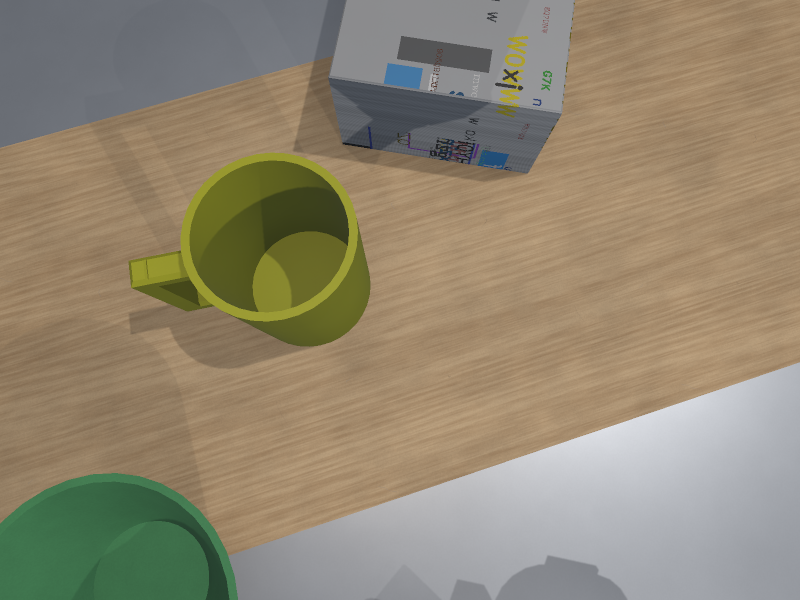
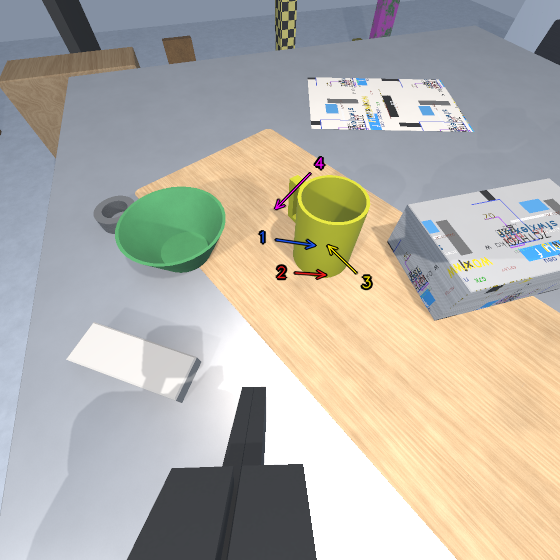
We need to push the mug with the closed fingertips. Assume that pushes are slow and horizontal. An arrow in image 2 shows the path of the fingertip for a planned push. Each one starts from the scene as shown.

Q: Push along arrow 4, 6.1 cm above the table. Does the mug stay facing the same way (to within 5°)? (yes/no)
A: no

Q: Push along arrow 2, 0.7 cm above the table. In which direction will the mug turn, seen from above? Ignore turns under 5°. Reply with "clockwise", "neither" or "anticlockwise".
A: anticlockwise
